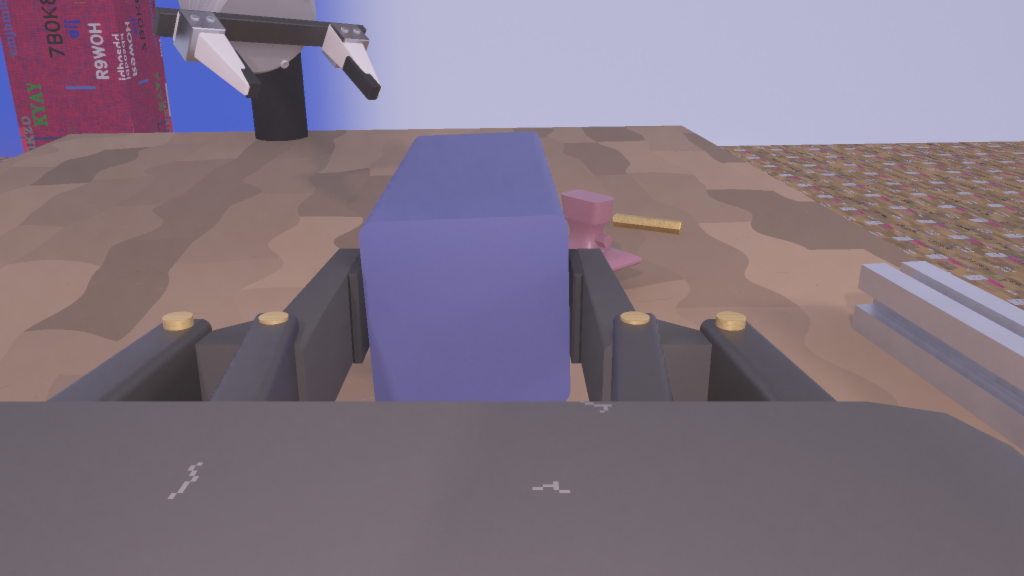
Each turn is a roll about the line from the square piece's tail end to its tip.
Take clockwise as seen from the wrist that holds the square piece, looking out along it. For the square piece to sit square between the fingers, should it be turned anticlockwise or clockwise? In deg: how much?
clockwise, 2°

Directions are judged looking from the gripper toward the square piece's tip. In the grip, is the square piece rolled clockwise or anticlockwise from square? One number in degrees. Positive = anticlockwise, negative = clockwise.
2
